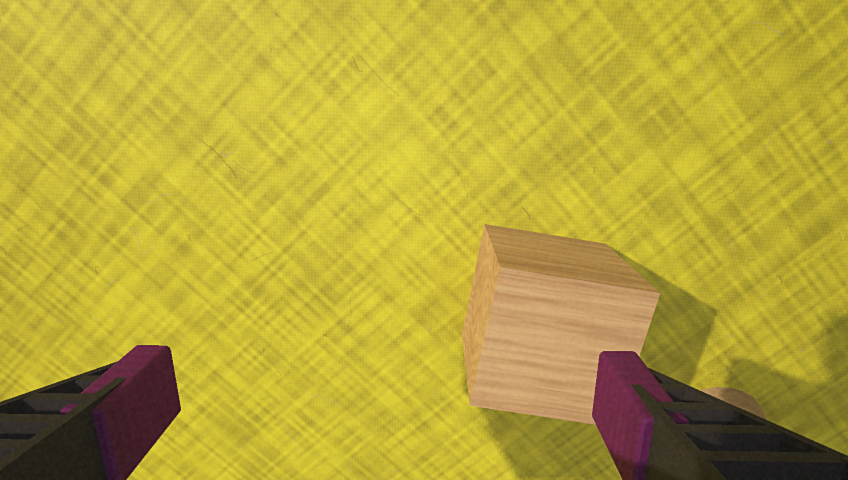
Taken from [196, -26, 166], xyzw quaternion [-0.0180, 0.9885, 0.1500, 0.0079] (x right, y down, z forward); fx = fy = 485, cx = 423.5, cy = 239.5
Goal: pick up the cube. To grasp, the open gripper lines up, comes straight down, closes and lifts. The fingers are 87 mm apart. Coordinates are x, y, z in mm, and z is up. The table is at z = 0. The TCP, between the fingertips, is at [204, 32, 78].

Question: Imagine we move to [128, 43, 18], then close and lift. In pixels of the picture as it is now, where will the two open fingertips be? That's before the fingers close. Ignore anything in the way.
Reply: [501, 313] and [765, 316]

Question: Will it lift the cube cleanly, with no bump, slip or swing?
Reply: No.

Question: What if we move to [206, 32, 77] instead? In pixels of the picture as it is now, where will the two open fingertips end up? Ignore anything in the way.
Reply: [172, 376] and [586, 381]

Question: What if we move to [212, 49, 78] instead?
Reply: [153, 442] and [550, 449]

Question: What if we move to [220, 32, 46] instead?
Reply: [181, 308] and [499, 312]
